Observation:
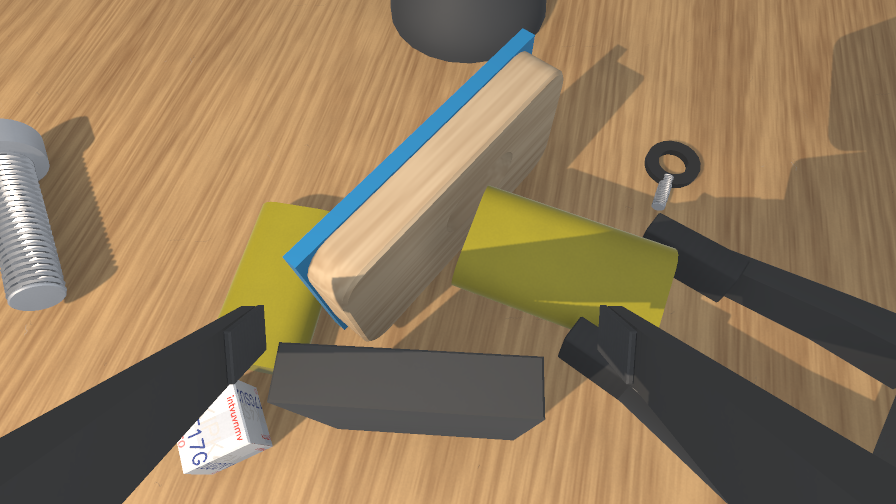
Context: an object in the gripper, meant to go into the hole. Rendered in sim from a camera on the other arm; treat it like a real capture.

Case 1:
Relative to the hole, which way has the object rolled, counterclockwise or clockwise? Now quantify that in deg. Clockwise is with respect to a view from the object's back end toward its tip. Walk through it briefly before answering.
Across its tip, its midline runs from (451, 284) to (488, 187)
Matched to the hole, that would run from (451, 281) to (488, 191)
So it's rolled about 11° counterclockwise
=> 11° counterclockwise

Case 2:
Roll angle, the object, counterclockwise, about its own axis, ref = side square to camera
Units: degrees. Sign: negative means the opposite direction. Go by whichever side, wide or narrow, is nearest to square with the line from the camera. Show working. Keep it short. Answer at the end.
Across its tip, its midline runs from (451, 284) to (488, 187)
Square to the camera, that would run from (452, 284) to (488, 184)
So it's rolled about 14° clockwise
=> -14

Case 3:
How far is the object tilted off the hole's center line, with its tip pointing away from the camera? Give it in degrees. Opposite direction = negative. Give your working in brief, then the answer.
If it were straight, the object would be seen about 75° from end-on
It's seen about 85° from end-on
Its back end leans 85 - 75 = 10° away from the camera, so its tip points towards the camera
=> -10

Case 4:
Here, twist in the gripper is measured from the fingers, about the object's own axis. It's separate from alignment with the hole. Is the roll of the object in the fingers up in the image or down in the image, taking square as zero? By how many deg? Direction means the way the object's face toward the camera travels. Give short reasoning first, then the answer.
Across its tip, its midline runs from (451, 284) to (488, 187)
Square in the fingers, that would run from (451, 280) to (487, 193)
So it's rolled about 15° down in the image
=> 15° down

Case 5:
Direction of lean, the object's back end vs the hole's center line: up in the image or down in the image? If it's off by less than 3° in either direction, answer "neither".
up

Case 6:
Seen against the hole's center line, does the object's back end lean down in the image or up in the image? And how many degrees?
16° up

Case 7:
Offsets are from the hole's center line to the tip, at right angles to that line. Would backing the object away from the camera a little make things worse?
No

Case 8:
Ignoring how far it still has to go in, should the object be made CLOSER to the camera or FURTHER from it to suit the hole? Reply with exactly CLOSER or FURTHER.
FURTHER
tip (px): (470, 234)
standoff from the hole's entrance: 8.7 mm
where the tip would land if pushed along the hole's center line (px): (452, 221)
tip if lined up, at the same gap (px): (498, 204)
